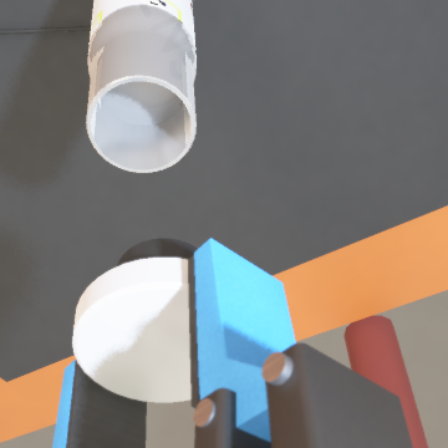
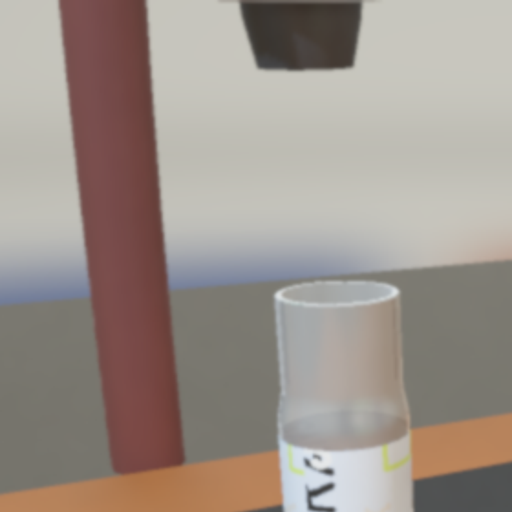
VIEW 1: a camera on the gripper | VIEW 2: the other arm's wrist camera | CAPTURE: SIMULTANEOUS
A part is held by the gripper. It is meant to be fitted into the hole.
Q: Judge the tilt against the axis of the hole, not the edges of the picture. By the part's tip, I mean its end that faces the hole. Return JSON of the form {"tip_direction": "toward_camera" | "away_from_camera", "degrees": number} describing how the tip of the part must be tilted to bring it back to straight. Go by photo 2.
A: {"tip_direction": "toward_camera", "degrees": 3}

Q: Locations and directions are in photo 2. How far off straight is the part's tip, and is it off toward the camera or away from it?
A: 3°, away from the camera

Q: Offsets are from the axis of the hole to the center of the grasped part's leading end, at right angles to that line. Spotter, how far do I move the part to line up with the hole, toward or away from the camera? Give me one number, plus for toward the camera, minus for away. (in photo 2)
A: +5.2 mm

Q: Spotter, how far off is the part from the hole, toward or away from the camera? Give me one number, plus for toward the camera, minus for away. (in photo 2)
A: -5.2 mm

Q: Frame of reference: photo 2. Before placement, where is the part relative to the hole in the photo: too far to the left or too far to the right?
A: It's too far to the left.

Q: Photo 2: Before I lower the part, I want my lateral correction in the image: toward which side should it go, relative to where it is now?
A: The right.

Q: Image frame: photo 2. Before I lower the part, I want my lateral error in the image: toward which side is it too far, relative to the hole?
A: The left.
